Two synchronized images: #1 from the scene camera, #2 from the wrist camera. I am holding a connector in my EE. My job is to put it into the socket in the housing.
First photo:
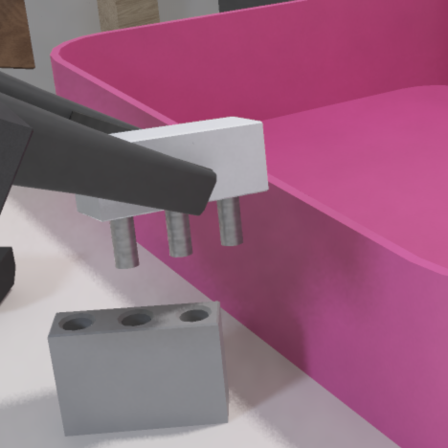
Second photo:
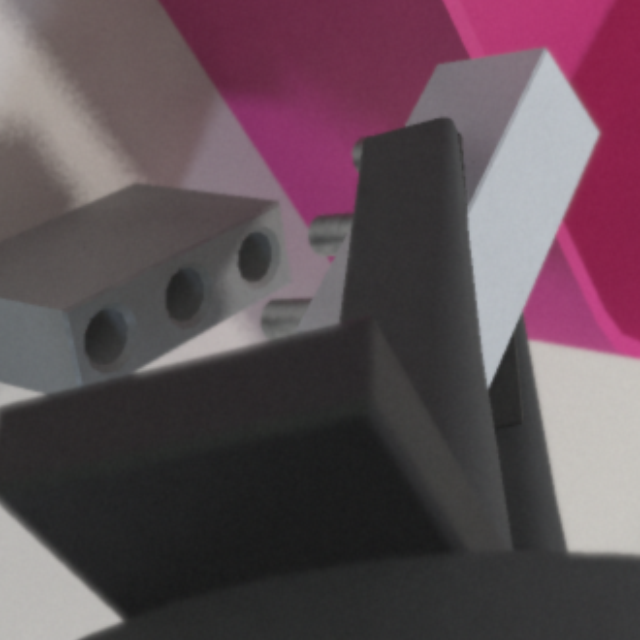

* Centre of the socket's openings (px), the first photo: (135, 317)
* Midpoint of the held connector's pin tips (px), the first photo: (181, 254)
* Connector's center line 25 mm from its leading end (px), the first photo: (167, 136)
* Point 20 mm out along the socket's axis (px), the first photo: (123, 230)
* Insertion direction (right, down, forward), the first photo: [0.01, 0.90, 0.43]
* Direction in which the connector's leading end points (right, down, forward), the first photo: [0.05, 0.96, 0.26]
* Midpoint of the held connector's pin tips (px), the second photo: (322, 235)
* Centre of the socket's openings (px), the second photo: (189, 295)
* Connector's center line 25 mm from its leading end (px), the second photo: (504, 222)
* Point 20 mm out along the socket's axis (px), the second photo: (329, 321)
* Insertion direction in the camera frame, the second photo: [-0.82, -0.12, 0.55]
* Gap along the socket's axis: 12 mm
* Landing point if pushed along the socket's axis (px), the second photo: (244, 224)
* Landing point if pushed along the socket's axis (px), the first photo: (187, 303)
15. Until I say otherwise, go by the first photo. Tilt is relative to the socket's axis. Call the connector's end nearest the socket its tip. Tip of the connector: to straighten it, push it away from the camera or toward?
Away
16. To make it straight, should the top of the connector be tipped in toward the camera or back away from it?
It should be tipped 10 degrees in toward the camera.
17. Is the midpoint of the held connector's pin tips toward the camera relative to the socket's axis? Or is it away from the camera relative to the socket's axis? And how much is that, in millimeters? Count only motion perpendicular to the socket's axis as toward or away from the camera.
Away, 3 mm
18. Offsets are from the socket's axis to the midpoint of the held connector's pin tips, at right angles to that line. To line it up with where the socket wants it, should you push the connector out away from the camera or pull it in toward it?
Pull in
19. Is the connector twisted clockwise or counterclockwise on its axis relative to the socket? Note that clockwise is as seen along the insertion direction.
Counterclockwise
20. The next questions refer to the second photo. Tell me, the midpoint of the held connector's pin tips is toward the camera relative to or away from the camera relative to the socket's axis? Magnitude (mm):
Away, 7 mm
